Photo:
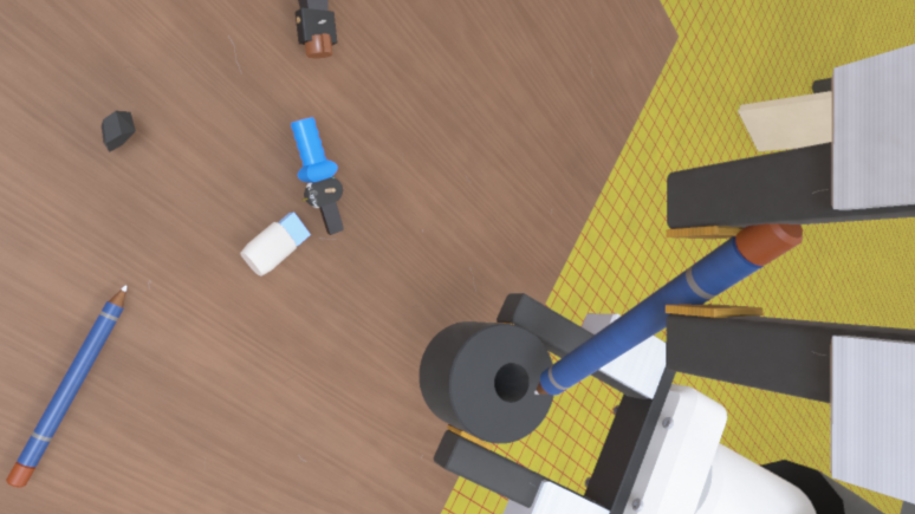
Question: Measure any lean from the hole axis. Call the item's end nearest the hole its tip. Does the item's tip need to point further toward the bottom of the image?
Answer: No

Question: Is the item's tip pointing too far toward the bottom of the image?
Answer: Yes

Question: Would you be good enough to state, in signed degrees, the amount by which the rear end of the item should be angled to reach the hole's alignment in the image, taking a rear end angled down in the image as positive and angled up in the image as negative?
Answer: +26.0°

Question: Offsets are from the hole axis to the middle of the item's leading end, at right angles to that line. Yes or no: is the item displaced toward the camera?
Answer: No

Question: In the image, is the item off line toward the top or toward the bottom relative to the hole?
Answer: Toward the bottom

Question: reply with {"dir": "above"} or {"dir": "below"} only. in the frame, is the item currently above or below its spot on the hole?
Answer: {"dir": "below"}
